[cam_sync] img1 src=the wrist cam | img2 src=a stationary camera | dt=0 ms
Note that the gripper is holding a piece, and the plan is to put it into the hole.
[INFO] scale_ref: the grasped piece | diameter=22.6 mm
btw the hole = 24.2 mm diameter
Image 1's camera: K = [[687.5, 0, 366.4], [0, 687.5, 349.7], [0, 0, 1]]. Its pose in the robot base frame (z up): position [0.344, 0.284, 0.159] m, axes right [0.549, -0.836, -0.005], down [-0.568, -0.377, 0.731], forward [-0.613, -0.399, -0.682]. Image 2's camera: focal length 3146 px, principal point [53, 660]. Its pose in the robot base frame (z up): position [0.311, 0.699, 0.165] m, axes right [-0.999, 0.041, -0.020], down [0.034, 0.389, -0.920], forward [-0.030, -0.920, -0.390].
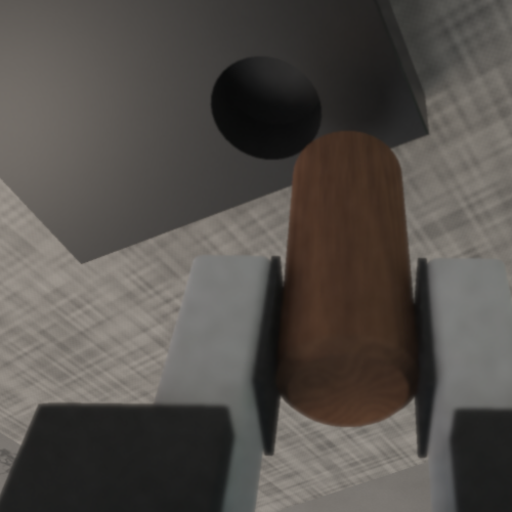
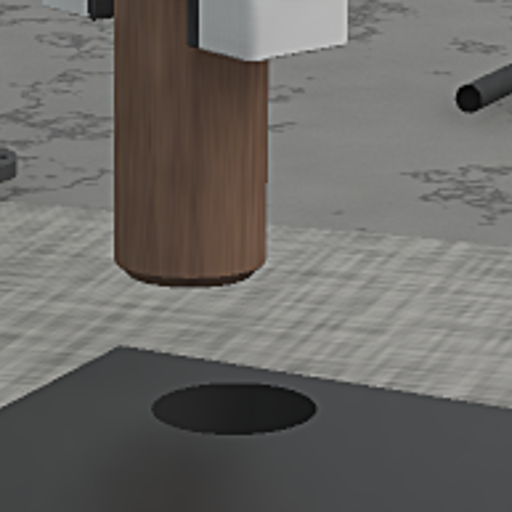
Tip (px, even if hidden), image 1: [347, 174]
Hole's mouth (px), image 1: [266, 111]
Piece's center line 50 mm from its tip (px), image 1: [348, 355]
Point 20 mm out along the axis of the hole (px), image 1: [256, 160]
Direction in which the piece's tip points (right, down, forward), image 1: [-0.02, -0.75, 0.66]
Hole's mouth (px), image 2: [234, 408]
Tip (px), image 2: [190, 272]
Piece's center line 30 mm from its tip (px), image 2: [191, 71]
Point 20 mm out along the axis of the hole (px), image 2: [234, 275]
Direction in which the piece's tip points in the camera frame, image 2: [0.01, 0.94, 0.35]
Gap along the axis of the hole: 15 mm
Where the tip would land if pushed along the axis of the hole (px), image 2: [190, 371]
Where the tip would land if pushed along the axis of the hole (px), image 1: [349, 136]

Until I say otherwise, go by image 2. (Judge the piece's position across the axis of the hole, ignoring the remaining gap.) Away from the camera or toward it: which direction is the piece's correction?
Toward the camera.

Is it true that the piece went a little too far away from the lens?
Yes

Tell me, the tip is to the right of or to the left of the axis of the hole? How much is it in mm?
Left, 6 mm

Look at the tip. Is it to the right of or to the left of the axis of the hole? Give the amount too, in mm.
Left, 6 mm

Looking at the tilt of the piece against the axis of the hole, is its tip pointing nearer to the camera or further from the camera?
Nearer

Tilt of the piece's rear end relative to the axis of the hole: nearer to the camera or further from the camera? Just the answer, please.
Further
